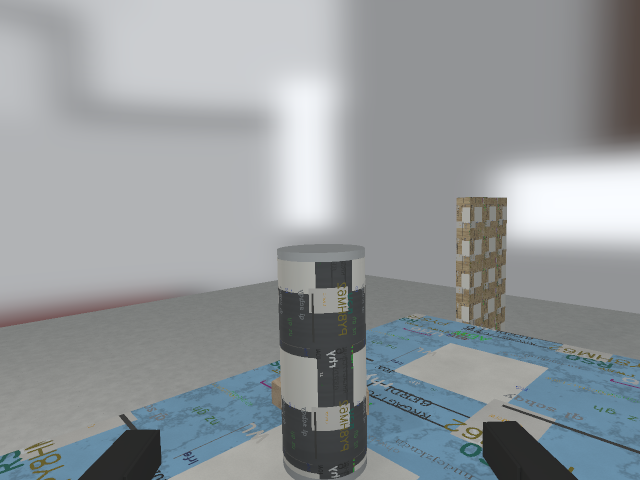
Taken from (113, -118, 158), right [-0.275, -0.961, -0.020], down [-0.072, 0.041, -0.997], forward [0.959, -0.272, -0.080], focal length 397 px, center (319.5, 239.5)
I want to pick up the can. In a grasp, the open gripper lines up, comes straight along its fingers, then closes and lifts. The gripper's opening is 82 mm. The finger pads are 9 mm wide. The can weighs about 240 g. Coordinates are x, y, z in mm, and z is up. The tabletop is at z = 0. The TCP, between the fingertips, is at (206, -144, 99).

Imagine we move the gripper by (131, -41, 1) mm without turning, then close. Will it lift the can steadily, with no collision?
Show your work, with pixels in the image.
Open fingertips: (258, 308) and (395, 305)
Their height above the table: 99 mm
Way in: clear.
The fingers overlap it by 21 mm from their tips.
Width at the pads: 50 mm
Once gripped, the pads press on it about 15° from head-on.
Weight: about 240 g
Center of mass: (323, 355)
The pads can hold that.
Answer: Yes

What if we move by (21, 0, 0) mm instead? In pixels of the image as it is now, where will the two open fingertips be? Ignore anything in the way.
(168, 406) and (435, 400)

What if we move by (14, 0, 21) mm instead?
(162, 346) and (450, 340)

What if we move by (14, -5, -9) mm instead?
(185, 447) and (464, 440)

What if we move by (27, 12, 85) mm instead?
(114, 125) and (392, 119)

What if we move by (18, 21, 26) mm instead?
(80, 334) and (375, 328)

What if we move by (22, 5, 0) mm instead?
(153, 407) and (421, 401)
